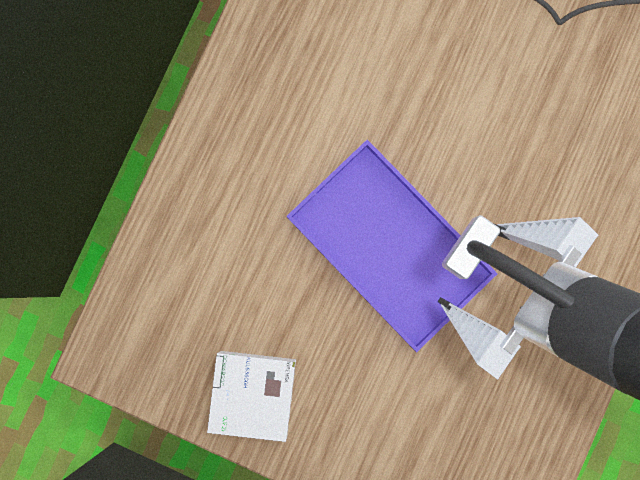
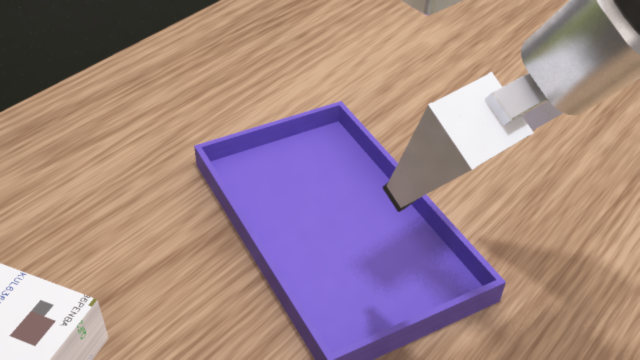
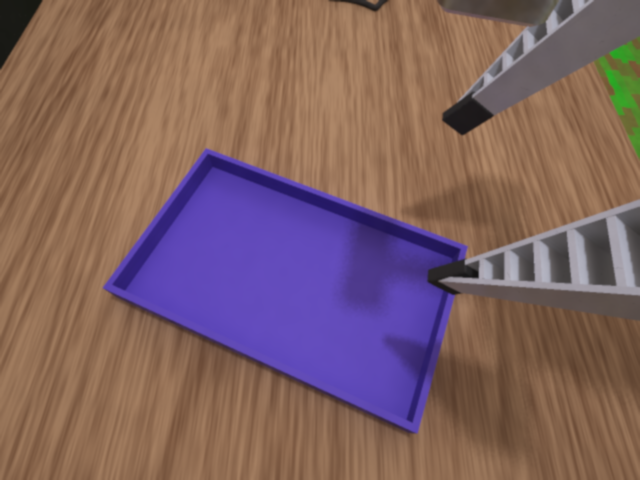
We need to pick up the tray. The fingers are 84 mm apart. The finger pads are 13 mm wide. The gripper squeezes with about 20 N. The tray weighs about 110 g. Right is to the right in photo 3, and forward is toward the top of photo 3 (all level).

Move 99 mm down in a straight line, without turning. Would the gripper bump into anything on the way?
Yes
